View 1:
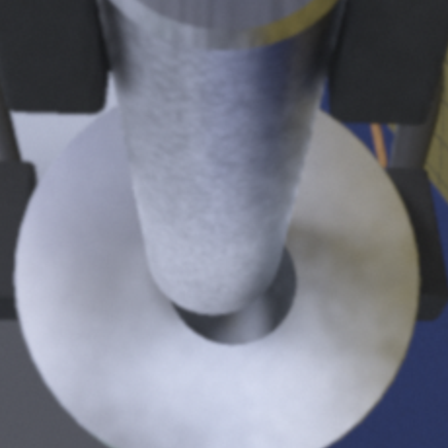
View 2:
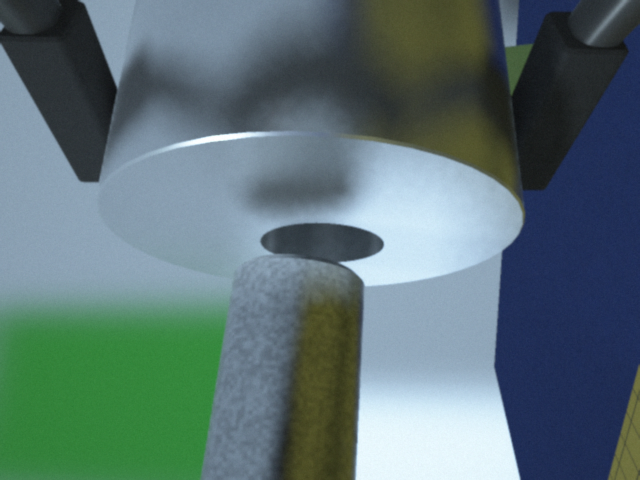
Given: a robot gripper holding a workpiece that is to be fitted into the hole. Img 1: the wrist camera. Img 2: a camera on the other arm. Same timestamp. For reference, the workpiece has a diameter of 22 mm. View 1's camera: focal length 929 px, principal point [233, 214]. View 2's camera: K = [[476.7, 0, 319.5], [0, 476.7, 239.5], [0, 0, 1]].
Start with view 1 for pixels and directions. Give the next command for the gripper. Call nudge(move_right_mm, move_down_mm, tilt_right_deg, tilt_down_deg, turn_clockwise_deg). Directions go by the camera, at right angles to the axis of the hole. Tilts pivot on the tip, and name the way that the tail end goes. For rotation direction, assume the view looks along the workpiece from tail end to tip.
nudge(3.7, 3.4, 3, 4, 0)
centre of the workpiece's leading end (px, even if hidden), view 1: [213, 251]
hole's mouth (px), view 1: [232, 280]
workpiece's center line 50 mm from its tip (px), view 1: [217, 117]
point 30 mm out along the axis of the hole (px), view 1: [250, 237]
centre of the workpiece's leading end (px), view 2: [300, 276]
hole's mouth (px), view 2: [322, 245]
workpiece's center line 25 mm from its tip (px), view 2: [283, 435]
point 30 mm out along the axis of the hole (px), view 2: [316, 422]
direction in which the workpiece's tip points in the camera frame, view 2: [0.08, -0.91, 0.40]
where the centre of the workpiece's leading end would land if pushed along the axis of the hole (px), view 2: [301, 238]
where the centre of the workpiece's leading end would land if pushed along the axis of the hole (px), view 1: [211, 260]
